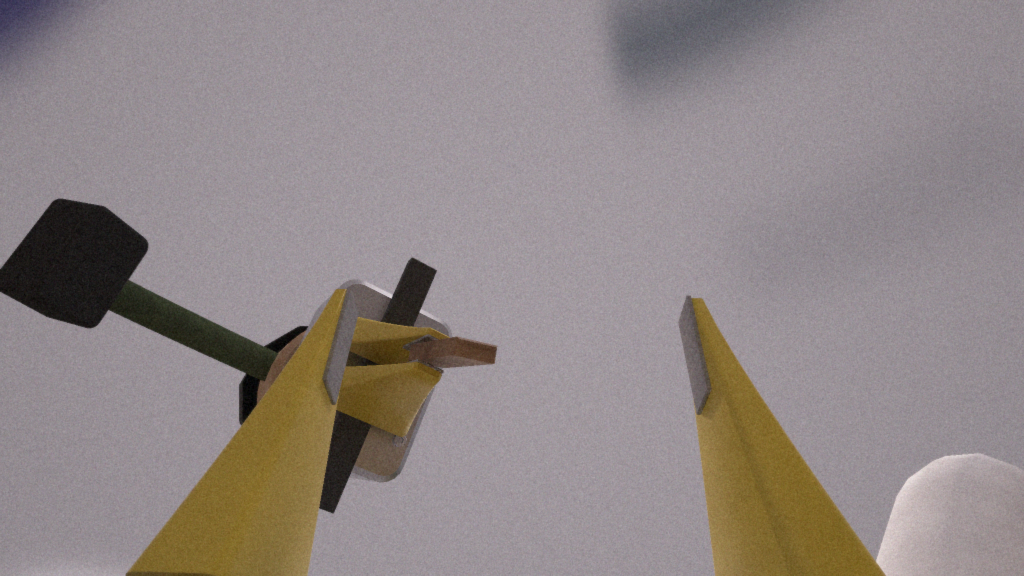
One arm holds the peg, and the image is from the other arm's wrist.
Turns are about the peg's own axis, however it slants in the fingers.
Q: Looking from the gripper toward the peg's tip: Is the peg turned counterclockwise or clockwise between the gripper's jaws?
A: Clockwise
